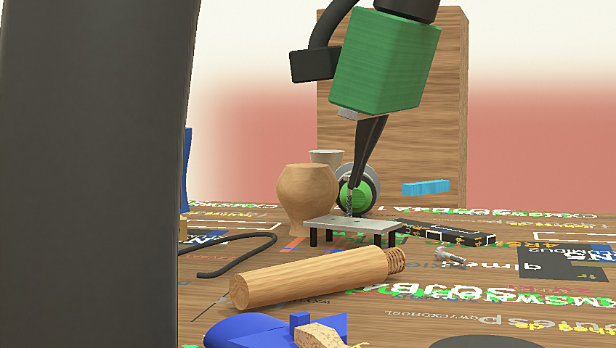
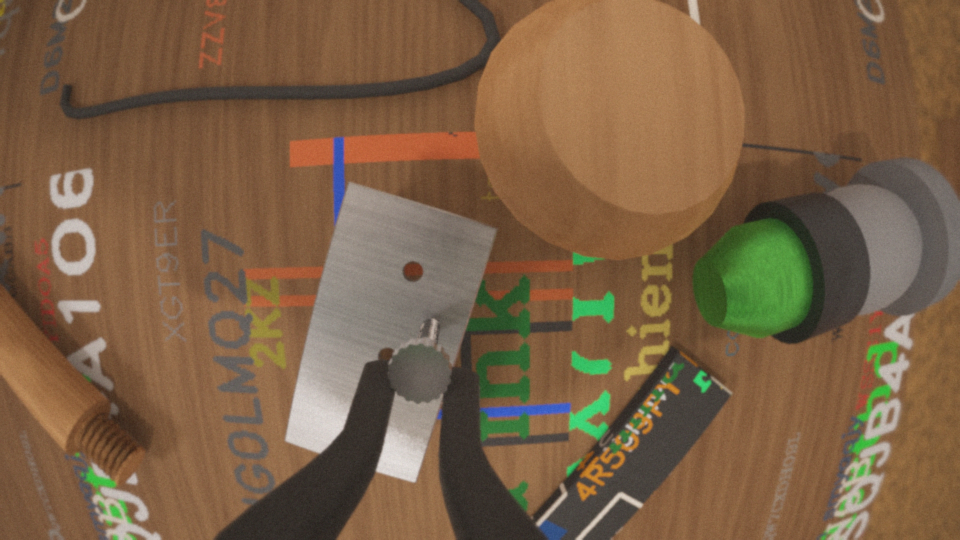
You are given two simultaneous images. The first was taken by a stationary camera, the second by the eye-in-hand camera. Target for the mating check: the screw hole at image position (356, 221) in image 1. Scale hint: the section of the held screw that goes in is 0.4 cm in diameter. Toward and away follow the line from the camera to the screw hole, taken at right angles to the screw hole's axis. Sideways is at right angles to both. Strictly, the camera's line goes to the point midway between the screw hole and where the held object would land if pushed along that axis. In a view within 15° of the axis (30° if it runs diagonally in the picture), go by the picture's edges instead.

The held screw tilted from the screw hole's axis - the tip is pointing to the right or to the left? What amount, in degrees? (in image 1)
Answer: 0°
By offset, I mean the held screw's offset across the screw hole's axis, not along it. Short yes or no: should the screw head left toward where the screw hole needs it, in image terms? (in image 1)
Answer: No
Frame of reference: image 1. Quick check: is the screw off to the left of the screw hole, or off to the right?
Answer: It's off to the left.
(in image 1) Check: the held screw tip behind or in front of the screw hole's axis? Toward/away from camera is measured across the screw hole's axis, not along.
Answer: behind
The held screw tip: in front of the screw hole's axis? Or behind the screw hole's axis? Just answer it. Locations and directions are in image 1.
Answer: behind
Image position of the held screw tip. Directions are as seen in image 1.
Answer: (349, 216)
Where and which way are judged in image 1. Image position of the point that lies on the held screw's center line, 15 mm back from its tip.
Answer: (349, 196)
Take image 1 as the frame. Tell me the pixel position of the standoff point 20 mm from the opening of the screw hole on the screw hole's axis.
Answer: (356, 193)
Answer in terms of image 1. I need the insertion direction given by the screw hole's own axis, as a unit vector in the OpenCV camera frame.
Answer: [0.01, 0.99, 0.12]
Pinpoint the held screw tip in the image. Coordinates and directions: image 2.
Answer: (430, 327)
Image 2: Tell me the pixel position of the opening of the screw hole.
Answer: (387, 357)
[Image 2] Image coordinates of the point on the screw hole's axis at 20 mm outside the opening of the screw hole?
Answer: (372, 389)
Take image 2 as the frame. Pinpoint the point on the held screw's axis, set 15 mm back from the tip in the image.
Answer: (425, 346)
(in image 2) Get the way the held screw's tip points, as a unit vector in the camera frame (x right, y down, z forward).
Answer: [-0.04, -0.12, 0.99]
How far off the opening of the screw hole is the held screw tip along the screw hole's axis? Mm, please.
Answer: 1.8 mm
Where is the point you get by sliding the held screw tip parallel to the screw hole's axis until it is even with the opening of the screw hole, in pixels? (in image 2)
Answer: (431, 325)
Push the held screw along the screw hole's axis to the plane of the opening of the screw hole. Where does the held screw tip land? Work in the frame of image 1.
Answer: (349, 218)
